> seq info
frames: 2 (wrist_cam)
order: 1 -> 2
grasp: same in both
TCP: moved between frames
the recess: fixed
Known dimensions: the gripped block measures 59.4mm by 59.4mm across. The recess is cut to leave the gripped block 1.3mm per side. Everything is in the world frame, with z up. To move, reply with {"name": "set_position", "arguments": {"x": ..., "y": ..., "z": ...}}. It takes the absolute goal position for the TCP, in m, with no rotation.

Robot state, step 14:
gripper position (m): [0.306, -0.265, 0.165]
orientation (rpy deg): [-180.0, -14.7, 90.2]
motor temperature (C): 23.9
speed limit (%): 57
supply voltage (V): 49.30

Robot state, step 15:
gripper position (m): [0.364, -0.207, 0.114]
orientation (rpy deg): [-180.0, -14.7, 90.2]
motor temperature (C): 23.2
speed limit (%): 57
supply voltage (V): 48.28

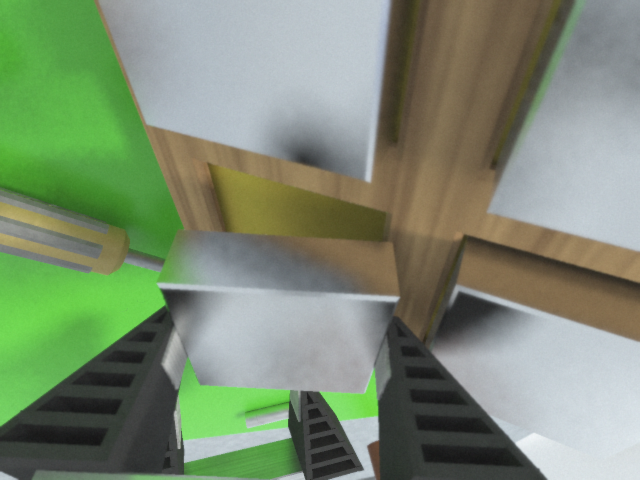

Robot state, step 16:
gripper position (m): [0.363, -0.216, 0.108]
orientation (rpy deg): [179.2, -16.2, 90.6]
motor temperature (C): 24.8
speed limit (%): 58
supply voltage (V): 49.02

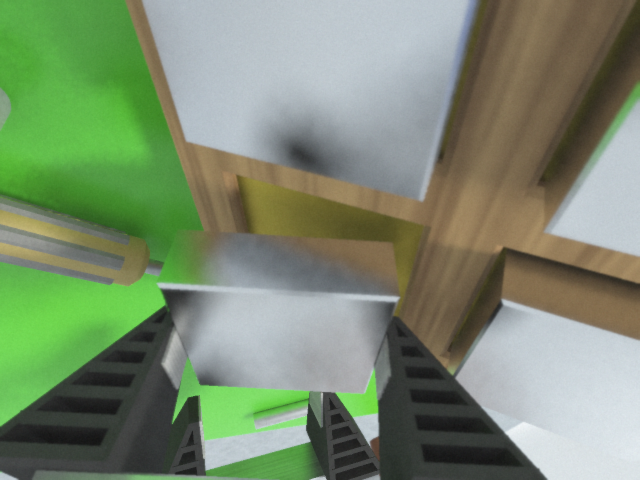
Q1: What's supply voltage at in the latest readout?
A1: 49.02 V
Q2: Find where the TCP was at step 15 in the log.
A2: [0.364, -0.207, 0.114]
